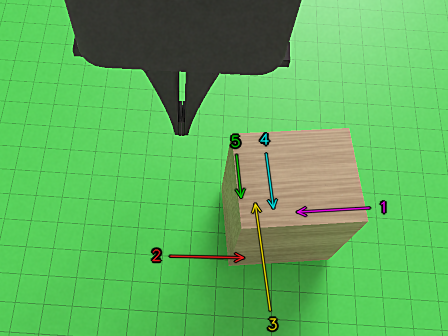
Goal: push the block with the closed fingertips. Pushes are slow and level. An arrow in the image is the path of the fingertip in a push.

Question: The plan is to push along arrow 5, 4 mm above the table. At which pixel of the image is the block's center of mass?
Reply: [284, 202]

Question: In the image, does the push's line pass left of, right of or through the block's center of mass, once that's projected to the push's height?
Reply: Left of it

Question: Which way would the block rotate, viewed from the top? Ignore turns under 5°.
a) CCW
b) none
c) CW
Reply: a
